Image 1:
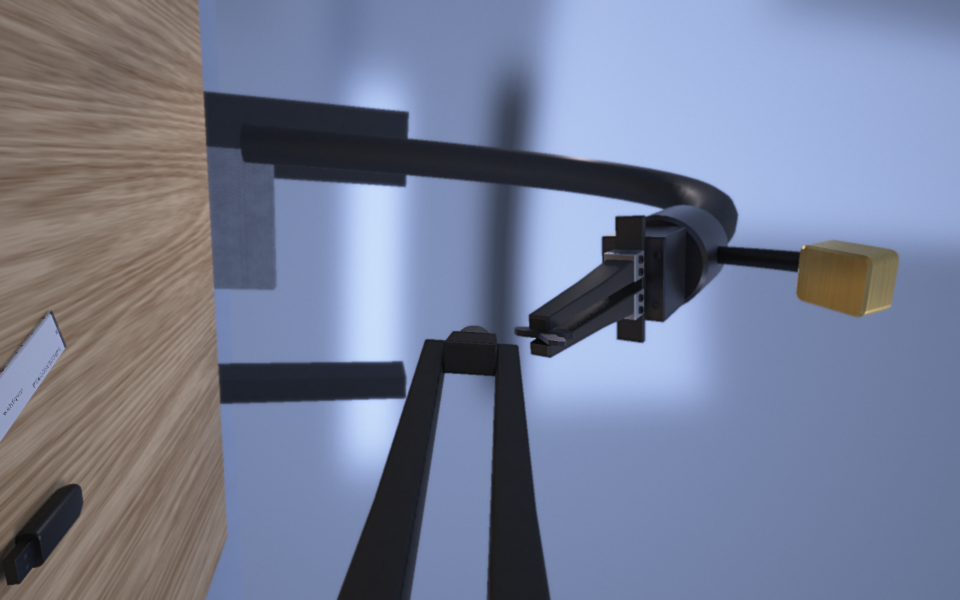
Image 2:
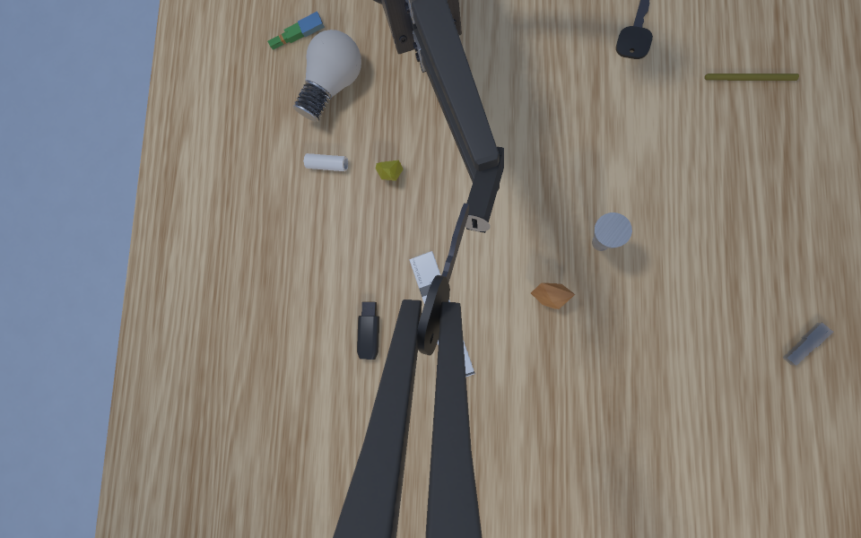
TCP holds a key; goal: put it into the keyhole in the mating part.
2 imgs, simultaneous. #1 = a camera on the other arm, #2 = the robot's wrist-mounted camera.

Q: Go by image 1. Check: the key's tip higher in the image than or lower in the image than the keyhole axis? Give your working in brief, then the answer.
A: Leading end at (560, 343), keyhole at (473, 344)
Gap along the axis ≈ 9.9 mm
Pushed straight in, it lands at (564, 346)
Its miss has a component of 2.0 px toward the bottom of the picture
Scale that way ≈ 2.65 px/mm
Offset = 2.0 / 2.65 = 0.8 mm
=> Lower

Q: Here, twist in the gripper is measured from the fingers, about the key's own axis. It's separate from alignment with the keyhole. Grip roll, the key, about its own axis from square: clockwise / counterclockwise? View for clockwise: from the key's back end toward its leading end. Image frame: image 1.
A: Counterclockwise

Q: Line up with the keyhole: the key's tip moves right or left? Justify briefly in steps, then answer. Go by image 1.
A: Leading end at (560, 343), keyhole at (473, 344)
Gap along the axis ≈ 9.9 mm
Pushed straight in, it lands at (564, 346)
Its miss has a component of 90.7 px right
Scale that way ≈ 2.66 px/mm
Offset = 90.7 / 2.66 = 34.1 mm
=> Left

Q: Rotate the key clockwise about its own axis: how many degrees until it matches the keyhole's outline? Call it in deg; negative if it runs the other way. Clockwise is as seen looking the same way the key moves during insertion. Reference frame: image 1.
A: 0

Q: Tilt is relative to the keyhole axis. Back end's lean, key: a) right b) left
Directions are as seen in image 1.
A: b

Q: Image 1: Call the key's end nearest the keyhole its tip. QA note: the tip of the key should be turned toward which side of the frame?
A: Left
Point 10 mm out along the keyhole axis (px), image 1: (474, 341)
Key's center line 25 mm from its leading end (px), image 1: (550, 337)
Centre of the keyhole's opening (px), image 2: (474, 223)
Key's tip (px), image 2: (466, 204)
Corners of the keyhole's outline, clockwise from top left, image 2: (471, 218), (476, 219), (477, 228), (472, 227)
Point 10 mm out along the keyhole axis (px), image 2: (469, 242)
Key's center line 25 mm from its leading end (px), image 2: (449, 264)
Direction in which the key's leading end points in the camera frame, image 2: [0.28, -0.92, 0.28]
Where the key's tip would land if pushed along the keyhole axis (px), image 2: (473, 183)
